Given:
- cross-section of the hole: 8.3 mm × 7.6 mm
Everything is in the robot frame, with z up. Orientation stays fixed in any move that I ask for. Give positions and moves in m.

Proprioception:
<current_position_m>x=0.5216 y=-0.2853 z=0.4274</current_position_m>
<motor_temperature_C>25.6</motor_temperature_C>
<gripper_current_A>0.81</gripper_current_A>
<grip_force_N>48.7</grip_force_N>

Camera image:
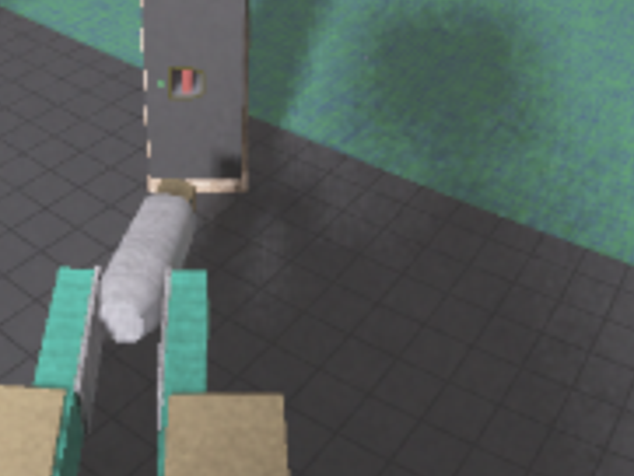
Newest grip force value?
48.7 N
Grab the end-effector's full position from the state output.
x=0.5216 y=-0.2853 z=0.4274
